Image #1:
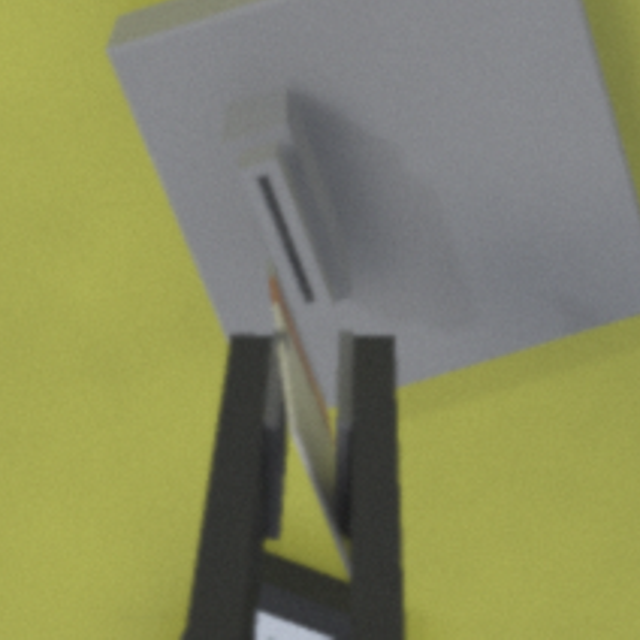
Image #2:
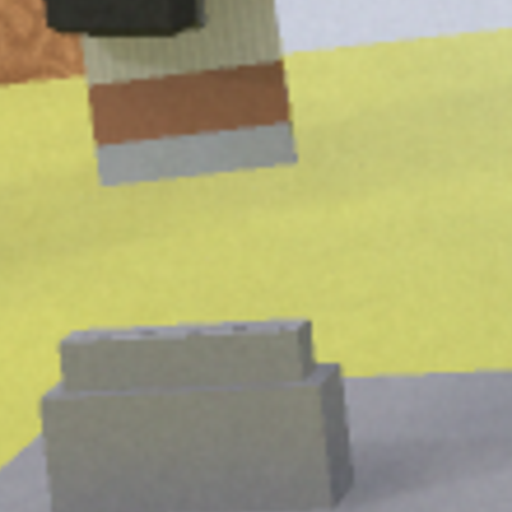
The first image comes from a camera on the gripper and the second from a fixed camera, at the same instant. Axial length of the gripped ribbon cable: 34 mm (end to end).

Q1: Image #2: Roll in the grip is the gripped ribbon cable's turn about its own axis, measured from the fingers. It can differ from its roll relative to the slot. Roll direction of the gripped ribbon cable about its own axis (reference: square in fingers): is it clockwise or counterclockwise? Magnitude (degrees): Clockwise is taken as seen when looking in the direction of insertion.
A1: counterclockwise, 19°
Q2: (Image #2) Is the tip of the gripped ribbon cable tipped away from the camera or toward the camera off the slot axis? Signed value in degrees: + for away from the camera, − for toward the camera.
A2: -7
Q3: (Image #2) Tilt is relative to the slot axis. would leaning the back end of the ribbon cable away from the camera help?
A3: no
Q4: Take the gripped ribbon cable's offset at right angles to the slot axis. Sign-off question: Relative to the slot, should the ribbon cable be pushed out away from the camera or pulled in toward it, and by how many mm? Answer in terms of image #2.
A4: Out away from the camera, 1 mm
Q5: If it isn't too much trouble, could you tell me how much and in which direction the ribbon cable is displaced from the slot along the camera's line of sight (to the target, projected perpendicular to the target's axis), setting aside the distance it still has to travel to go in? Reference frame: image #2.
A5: 1 mm toward the camera
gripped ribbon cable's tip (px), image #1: (296, 330)
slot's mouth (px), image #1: (287, 241)
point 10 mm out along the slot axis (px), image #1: (286, 284)
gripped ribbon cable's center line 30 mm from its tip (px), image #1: (322, 489)
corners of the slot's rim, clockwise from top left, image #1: (257, 178), (267, 175), (316, 303), (306, 305)
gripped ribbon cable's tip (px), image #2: (198, 175)
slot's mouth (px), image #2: (183, 330)
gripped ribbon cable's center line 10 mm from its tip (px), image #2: (184, 73)
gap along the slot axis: 15 mm
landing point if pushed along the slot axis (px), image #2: (216, 328)
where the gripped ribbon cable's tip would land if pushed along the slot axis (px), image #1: (296, 261)
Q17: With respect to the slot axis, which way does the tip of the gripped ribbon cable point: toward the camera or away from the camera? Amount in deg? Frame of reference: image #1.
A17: away, 5°
